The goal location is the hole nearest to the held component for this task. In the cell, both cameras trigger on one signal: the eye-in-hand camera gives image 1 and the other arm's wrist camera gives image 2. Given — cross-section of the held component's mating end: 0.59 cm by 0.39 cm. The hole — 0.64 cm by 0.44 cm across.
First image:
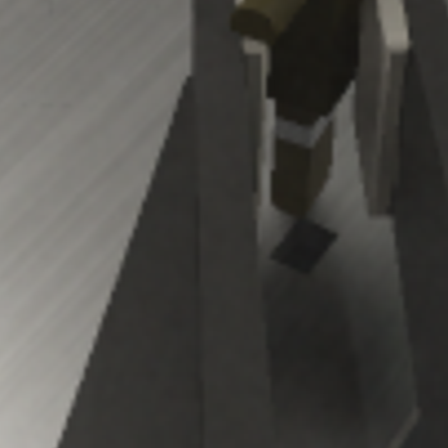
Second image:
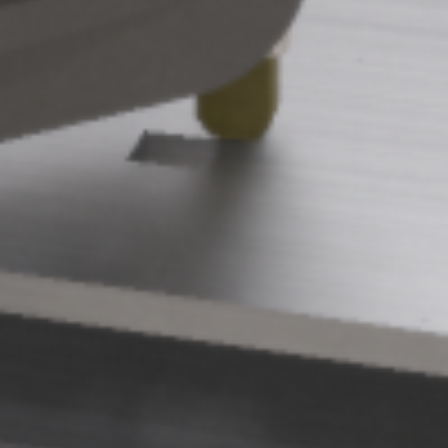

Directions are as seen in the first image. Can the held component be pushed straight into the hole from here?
Not yet. Tilt the held component's back end 2° toward the camera, pivoting on its leading end. Turn it 5° clockwise, as seen from its back end. Shift the held component 1 mm right and 5 mm toward the camera. Then push it straight in.
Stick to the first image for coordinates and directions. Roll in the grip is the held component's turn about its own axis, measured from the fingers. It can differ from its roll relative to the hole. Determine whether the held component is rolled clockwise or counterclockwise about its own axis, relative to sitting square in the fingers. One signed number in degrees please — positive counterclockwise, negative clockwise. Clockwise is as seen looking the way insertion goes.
-28
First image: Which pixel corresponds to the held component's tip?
[299, 203]
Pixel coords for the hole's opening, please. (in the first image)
[303, 245]
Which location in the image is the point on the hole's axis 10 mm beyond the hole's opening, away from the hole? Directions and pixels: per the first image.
[311, 174]
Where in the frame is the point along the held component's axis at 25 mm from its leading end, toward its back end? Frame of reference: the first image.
[313, 3]
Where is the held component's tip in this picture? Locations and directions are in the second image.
[238, 130]
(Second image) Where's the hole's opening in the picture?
[174, 150]
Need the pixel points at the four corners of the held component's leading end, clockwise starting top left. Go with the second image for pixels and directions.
[217, 119], [267, 124], [260, 141], [210, 136]
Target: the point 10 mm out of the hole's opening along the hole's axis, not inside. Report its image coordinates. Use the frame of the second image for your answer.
[166, 37]
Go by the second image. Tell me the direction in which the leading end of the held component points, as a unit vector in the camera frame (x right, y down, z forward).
[0.01, 0.79, 0.61]
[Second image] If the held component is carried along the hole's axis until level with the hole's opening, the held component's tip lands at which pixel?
[239, 136]
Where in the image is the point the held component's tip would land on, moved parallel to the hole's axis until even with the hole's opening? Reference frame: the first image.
[299, 206]
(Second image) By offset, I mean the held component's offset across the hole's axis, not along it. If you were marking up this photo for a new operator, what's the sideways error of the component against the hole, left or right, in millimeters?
Right, 5 mm
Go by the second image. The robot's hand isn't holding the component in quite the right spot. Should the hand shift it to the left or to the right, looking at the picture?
It should shift it to the left.
